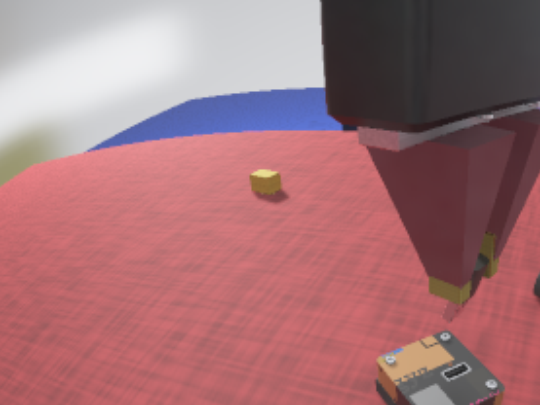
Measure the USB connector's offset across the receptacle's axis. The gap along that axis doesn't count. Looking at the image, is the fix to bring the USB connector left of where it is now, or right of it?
The fix is to bring it right.
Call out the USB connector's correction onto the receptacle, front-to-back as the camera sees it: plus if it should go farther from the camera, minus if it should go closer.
-9.8 mm
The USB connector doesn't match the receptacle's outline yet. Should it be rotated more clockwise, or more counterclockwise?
It should be rotated more clockwise.
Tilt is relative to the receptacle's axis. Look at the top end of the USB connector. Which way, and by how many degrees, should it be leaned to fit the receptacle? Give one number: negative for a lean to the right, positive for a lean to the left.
+14°
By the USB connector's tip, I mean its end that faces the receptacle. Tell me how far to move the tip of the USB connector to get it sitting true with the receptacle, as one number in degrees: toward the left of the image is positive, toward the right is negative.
-14°
